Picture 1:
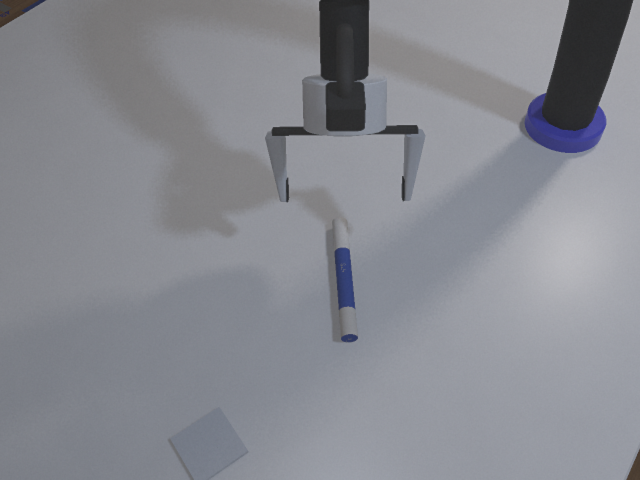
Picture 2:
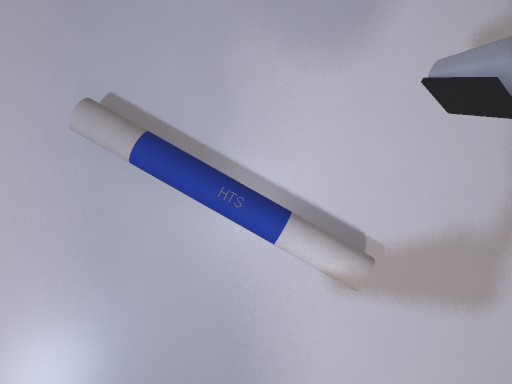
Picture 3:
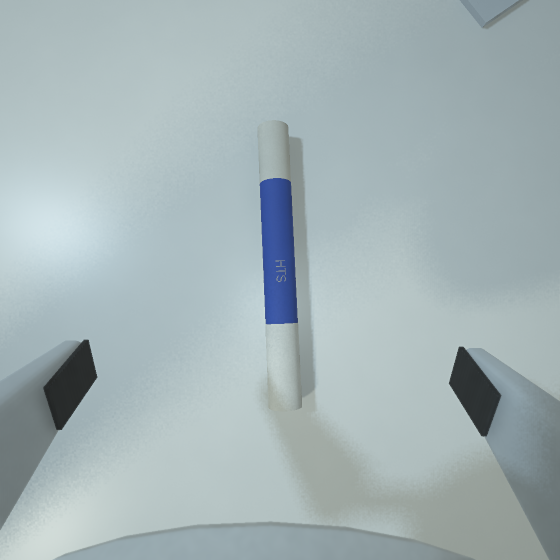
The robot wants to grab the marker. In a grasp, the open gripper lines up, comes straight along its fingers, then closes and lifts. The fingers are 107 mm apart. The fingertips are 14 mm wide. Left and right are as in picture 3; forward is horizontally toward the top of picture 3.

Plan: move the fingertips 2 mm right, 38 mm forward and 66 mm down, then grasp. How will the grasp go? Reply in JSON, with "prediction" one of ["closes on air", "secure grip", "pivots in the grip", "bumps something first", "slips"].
{"prediction": "secure grip"}

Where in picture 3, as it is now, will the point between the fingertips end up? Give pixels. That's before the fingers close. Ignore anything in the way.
(279, 264)

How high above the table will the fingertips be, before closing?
12 mm

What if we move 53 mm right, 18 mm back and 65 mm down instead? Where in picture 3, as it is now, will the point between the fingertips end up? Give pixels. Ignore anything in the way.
(387, 382)

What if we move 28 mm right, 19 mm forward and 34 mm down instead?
(345, 301)
